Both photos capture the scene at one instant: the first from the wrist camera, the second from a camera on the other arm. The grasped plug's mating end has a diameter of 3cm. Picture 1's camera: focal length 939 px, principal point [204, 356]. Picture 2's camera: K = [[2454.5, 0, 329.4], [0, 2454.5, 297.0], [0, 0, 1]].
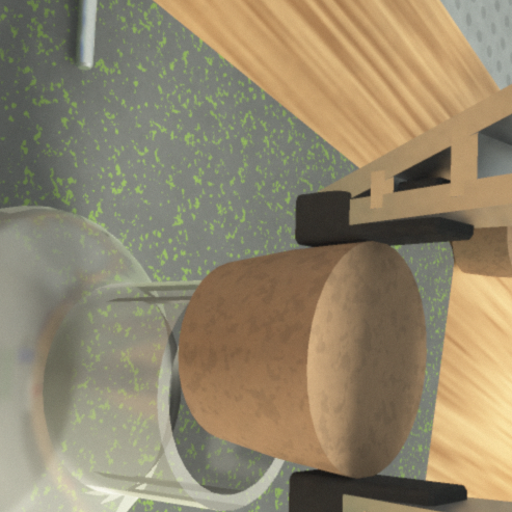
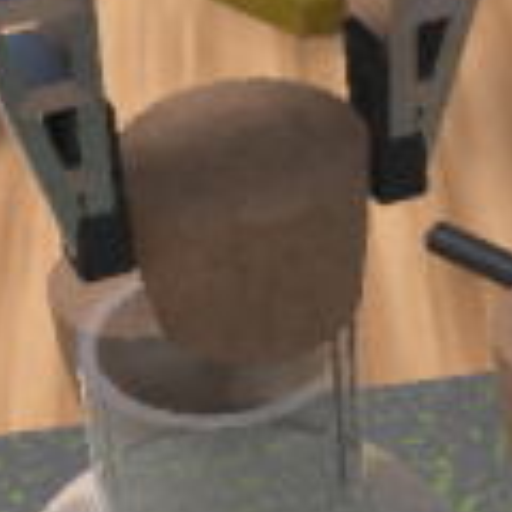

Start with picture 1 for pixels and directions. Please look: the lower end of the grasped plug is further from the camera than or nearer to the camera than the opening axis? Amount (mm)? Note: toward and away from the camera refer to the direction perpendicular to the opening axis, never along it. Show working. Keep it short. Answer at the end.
Picture 1: leading end at [236, 350], opening at [235, 394]
Picture 2: leading end at [257, 298], opening at [216, 338]
Let g be the gap along the axis, d the offset away from picture 1's camera, and s the offset downward in picture 1
s ≈ -6.7 mm
In picture 1 it looks -0.2 mm out along the axis: 0.79 g + 0.61 d + 0.02 s = -0.2
In picture 2 it looks 4.6 mm out along the axis: 0.79 g - 0.59 d - 0.16 s = 4.6
Solving: g = 2.2 mm, d = -3.0 mm
=> 3.0 mm nearer

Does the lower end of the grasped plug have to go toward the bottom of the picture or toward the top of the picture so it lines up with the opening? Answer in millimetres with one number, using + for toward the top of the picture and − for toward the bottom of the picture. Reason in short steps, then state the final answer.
Leading end at [236, 350], opening at [235, 394]
Gap along the axis ≈ 2.2 mm
Pushed straight in, it lands at [224, 350]
Its miss has a component of 43.8 px toward the top of the picture
Scale that way ≈ 6.59 px/mm
Offset = 43.8 / 6.59 = 6.6 mm
=> -6.6

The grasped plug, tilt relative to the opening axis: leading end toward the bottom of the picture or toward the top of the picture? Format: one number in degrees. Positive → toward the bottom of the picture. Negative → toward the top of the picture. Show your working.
Leading end at [236, 350]
20 mm back along its center line: [353, 359]
If it were straight, that would be at [353, 353]
The difference has a component of 5.6 px toward the bottom of the picture
At about 7.37 px/mm, that's 5.6 / 7.37 = 0.8 mm
Its rear end leans asin(0.8 / 20) = 2° that way, so its leading end points toward the top of the picture
=> -2
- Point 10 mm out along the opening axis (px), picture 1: [289, 398]
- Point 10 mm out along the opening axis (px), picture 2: [211, 274]
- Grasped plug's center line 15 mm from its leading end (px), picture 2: [246, 201]
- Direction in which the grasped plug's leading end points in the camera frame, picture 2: [0.08, 0.79, 0.61]
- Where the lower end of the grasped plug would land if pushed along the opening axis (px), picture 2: [259, 312]
